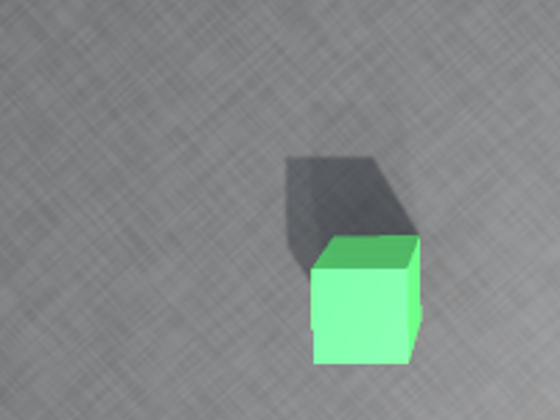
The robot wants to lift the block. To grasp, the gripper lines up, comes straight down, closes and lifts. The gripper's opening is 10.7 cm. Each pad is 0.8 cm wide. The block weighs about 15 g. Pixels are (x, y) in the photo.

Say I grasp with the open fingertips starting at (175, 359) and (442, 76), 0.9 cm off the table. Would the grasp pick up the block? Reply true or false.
false
